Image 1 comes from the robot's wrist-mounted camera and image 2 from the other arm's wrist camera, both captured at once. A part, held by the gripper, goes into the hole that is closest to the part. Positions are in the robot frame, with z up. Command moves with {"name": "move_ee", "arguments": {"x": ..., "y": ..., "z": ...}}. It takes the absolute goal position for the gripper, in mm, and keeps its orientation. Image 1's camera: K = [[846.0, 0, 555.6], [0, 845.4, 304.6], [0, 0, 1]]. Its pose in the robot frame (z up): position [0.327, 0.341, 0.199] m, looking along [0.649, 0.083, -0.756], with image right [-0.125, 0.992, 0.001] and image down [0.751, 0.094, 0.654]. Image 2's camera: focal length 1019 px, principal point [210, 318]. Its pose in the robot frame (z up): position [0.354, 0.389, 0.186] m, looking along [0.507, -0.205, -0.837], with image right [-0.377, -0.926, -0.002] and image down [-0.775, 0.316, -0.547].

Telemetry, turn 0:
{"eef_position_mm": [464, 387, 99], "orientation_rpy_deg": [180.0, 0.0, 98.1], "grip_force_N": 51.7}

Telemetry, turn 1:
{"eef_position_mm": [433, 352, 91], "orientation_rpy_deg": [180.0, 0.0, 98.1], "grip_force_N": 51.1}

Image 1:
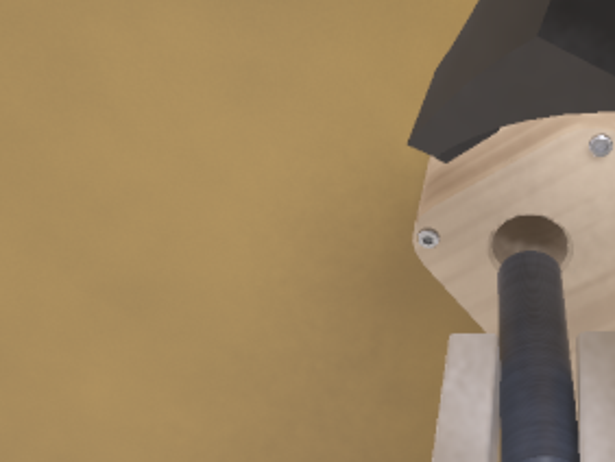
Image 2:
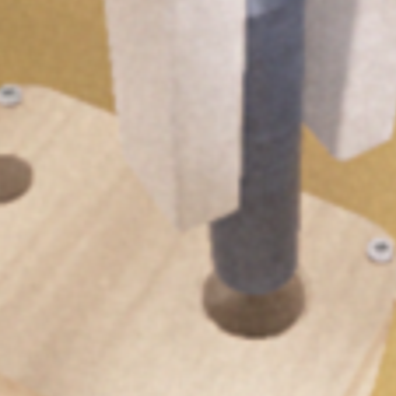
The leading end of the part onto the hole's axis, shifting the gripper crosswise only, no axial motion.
{"name": "move_ee", "arguments": {"x": 433, "y": 352, "z": 91}}
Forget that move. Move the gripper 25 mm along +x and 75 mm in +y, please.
{"name": "move_ee", "arguments": {"x": 458, "y": 427, "z": 91}}
